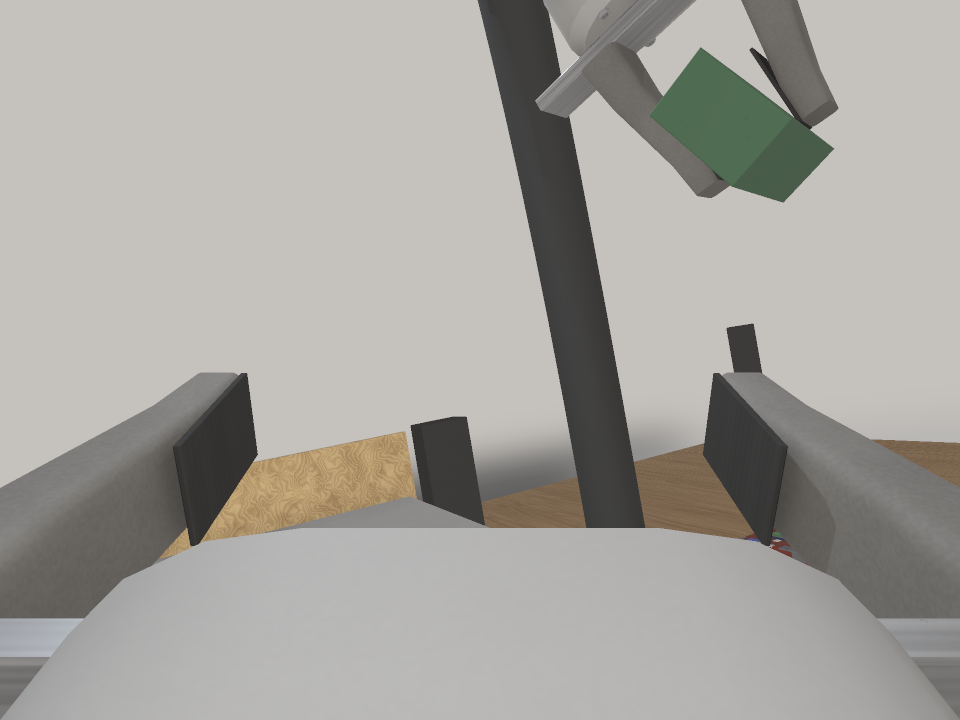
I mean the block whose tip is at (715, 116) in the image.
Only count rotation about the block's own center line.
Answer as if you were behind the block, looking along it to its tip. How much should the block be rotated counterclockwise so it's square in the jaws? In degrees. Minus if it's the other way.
16

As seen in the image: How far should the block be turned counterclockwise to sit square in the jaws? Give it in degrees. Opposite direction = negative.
-16

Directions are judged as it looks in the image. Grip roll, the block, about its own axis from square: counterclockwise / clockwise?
Counterclockwise

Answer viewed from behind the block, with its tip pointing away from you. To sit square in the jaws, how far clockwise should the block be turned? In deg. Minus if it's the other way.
-16
